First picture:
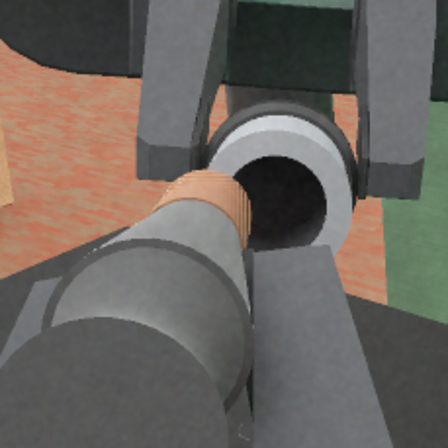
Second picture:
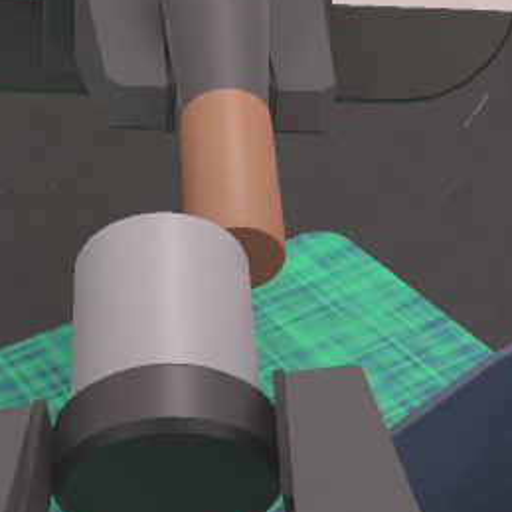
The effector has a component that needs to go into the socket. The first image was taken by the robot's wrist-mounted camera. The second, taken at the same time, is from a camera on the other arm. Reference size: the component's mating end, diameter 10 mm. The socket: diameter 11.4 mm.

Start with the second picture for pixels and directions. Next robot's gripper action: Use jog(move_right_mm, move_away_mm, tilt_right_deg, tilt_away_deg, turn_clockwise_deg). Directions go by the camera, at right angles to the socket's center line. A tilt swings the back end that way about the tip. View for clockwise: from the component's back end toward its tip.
jog(-7.4, -0.4, 0, 0, 0)
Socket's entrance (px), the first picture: (274, 207)
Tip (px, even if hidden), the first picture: (206, 214)
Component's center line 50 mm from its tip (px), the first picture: (152, 331)
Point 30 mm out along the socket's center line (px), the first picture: (267, 262)
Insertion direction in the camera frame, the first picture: [-0.01, -0.13, 0.99]
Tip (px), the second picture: (237, 260)
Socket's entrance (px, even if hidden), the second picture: (162, 273)
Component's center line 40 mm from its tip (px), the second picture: (216, 13)
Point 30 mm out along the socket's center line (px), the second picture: (155, 76)
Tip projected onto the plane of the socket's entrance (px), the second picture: (237, 271)
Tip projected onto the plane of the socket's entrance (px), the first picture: (207, 212)
